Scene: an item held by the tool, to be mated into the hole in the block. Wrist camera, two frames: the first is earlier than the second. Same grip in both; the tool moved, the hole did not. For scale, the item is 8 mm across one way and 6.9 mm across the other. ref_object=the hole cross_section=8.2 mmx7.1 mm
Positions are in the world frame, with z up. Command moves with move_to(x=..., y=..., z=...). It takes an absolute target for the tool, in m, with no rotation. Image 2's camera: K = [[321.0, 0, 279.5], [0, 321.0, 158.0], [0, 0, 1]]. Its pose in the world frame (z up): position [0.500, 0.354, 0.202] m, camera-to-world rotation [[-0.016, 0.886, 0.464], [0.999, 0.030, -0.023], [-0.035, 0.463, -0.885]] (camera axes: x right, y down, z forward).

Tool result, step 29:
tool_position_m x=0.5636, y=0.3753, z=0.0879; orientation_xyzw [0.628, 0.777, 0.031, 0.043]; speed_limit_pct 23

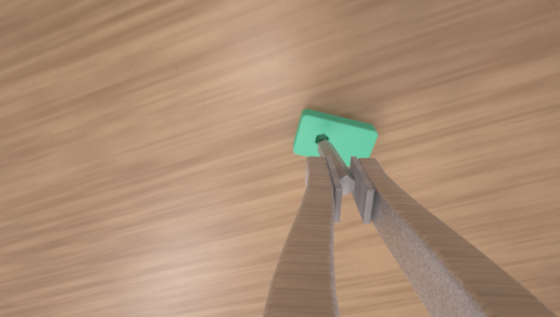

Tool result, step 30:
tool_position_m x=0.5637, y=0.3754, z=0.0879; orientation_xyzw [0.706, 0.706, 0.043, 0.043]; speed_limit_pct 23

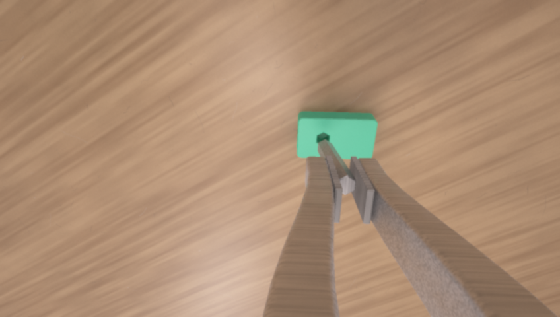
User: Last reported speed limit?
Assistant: 23%
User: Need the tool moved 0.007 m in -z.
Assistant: move_to(x=0.5637, y=0.3754, z=0.0809)
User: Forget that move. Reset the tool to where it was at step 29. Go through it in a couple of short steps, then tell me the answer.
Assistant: Now at x=0.5637, y=0.3754, z=0.0879
Move by x=-0.0001, y=-0.0001, z=0.0000
x: 0.5637 - 0.0001 = 0.5636
y: 0.3754 - 0.0001 = 0.3753
z: 0.0879 + 0.0000 = 0.0879
Answer: move_to(x=0.5636, y=0.3753, z=0.0879)
